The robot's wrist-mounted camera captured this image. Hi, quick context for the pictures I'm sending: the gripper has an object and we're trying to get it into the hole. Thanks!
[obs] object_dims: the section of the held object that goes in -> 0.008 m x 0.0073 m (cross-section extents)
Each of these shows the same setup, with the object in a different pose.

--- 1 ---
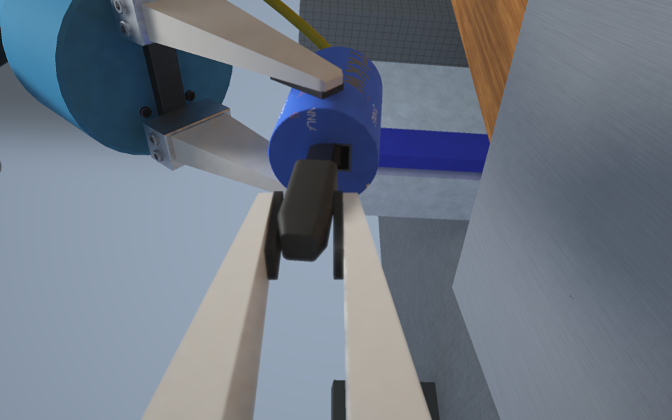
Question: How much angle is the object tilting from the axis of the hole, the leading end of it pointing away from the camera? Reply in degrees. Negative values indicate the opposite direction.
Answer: 0

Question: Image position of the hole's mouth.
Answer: (336,157)

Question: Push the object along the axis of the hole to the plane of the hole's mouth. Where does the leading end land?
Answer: (323,151)

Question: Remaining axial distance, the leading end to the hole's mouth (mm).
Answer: 1.7 mm

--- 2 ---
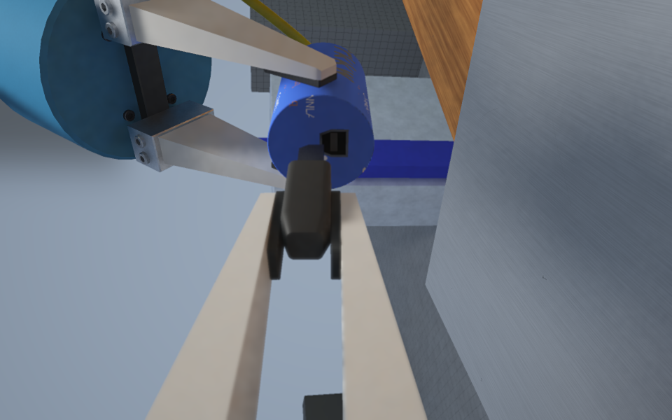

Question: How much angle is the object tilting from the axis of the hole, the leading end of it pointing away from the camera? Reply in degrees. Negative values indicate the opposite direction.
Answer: 0

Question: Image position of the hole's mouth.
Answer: (333,143)

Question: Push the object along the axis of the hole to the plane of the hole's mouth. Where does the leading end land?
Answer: (312,141)

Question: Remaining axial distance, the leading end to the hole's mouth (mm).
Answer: 9.4 mm

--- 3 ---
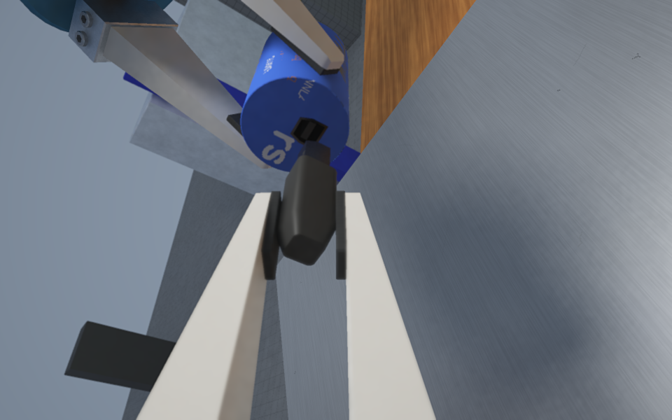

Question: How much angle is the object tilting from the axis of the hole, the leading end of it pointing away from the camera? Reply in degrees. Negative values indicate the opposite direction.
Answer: 0

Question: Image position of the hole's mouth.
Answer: (308,132)

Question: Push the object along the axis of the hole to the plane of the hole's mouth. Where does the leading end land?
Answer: (314,134)

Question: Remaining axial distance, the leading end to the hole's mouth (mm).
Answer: 10.4 mm

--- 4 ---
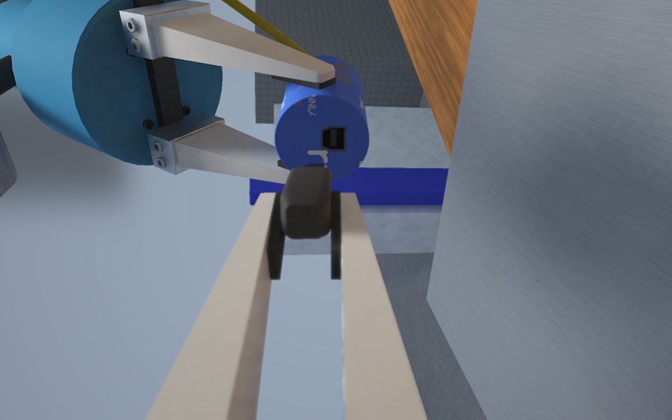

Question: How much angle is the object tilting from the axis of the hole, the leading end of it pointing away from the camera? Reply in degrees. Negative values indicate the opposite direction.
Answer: +14

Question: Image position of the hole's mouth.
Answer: (333,138)

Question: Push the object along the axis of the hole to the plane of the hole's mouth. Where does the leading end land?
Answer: (315,138)

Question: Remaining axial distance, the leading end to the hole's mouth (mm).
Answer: 27.9 mm

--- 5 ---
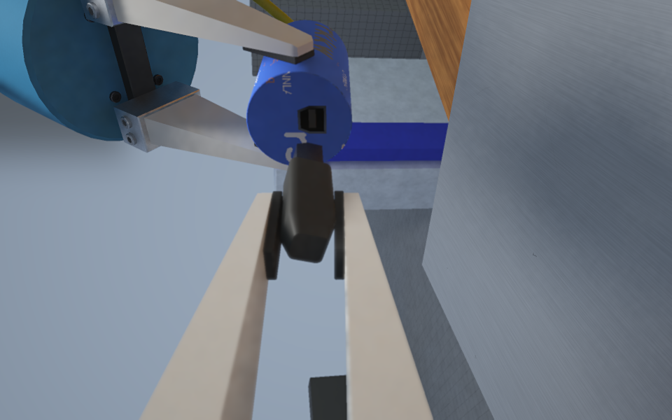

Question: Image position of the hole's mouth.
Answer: (312,120)

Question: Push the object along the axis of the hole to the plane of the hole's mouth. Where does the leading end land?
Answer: (308,129)

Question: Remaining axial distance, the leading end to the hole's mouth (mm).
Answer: 15.4 mm

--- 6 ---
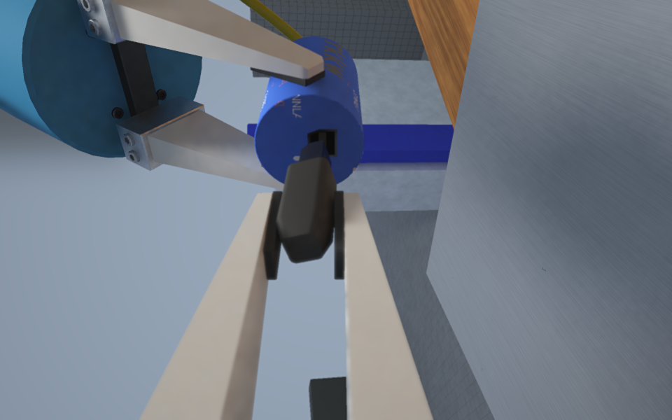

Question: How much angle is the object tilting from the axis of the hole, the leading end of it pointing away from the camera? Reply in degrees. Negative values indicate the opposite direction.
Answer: 0

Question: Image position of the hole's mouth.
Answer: (322,143)

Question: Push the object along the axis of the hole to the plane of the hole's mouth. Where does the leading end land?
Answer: (316,143)

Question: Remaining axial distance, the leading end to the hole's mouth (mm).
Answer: 6.0 mm
